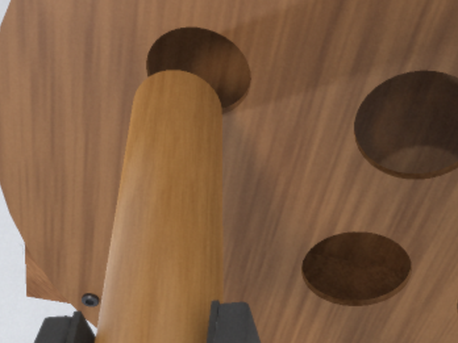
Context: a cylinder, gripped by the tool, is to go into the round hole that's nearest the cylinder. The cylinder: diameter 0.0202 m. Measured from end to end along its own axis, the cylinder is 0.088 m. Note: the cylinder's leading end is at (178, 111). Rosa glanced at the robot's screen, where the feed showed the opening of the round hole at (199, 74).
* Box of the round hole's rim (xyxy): [146, 27, 250, 116]
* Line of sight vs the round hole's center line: 35°
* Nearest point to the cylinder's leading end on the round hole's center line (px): (195, 98)
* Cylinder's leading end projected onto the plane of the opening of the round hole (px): (182, 86)
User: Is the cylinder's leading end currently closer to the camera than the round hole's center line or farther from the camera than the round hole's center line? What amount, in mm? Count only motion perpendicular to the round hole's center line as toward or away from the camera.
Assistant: 4.6 mm farther
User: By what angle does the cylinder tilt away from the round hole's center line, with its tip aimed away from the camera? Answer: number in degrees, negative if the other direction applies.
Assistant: 9
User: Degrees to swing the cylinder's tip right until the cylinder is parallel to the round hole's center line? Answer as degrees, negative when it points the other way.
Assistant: 3
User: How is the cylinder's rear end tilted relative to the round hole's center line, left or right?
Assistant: Right
